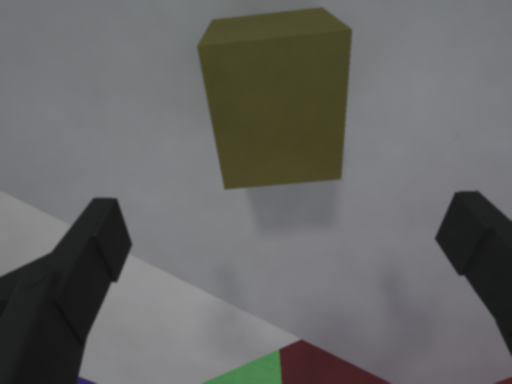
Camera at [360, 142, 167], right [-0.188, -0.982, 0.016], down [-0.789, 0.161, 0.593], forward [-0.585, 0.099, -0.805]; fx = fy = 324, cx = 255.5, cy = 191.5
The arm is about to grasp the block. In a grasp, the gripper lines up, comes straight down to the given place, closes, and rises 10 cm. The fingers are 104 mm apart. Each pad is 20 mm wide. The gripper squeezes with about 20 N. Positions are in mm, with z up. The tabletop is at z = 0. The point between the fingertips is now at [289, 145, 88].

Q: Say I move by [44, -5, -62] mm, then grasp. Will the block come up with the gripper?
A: Yes.

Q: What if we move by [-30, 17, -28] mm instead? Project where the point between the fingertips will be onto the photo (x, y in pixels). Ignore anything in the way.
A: [252, 232]

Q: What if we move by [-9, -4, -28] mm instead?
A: [290, 188]

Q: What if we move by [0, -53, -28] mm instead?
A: [416, 149]

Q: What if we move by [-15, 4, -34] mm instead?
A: [274, 194]
